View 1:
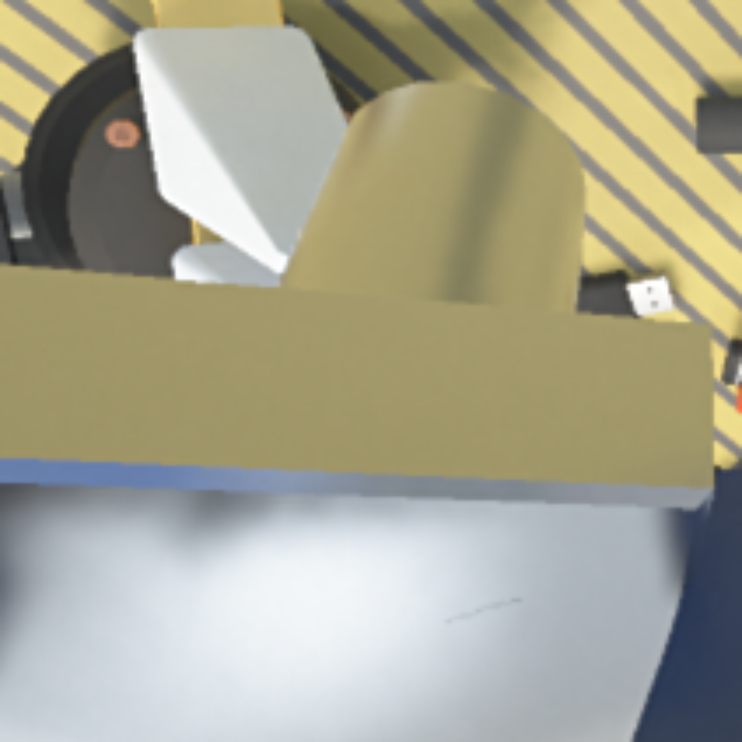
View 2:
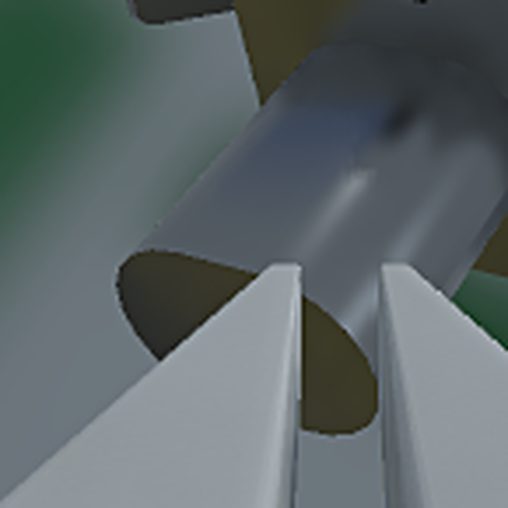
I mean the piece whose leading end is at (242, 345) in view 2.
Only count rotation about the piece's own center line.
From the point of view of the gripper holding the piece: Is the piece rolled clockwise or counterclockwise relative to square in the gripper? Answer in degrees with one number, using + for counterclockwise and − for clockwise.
-14
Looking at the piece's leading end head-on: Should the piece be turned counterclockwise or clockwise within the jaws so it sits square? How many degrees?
clockwise, 14°
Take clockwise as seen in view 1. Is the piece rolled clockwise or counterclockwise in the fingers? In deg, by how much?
clockwise, 14°
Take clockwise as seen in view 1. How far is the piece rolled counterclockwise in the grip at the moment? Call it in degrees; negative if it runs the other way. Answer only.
-14
